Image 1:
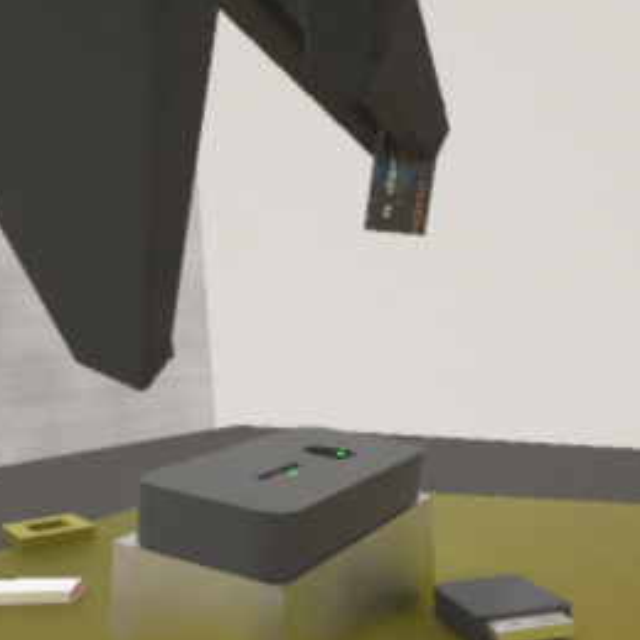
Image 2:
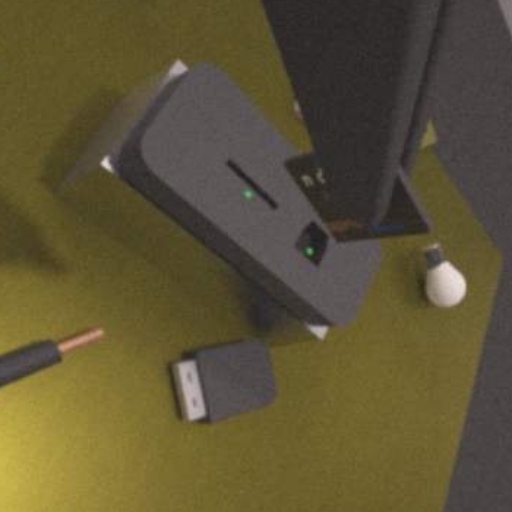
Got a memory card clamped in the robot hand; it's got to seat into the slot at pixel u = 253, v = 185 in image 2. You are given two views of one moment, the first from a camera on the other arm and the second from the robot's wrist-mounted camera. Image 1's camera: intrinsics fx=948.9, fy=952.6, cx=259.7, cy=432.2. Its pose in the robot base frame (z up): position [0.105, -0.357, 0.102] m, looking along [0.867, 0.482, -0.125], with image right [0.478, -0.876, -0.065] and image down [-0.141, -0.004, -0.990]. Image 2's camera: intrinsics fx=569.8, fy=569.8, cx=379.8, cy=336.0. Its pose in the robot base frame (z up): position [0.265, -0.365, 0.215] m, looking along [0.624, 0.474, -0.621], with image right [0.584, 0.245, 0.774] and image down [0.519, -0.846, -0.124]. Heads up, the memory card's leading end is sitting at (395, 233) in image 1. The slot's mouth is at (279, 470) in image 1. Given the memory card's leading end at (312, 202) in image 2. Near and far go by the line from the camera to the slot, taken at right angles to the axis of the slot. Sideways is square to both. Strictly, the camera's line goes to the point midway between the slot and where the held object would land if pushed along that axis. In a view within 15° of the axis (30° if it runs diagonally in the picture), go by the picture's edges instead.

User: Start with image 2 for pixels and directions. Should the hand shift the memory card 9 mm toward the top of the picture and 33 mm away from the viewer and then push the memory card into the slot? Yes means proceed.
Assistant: No. Swing the memory card's rear end 2 degrees away from the viewer, pivoting on its leading end. Twist it 12 degrees anticlockwise, as seen from its rear end. Then make that move, and push it straight in.
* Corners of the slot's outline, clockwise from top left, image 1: (253, 478), (294, 462), (303, 464), (263, 480)
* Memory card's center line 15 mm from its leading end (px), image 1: (404, 168)
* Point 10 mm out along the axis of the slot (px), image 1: (282, 436)
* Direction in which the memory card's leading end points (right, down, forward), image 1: [-0.12, 0.96, 0.24]
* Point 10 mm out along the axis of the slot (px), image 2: (269, 180)
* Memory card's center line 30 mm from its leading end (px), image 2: (400, 185)
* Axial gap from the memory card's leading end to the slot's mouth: 67 mm
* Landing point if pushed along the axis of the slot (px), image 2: (181, 231)
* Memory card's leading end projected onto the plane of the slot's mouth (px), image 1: (365, 503)
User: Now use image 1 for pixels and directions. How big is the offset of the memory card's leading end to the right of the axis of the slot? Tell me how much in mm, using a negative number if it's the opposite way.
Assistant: 24
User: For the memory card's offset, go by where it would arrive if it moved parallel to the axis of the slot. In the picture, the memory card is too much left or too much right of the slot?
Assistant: Too much right
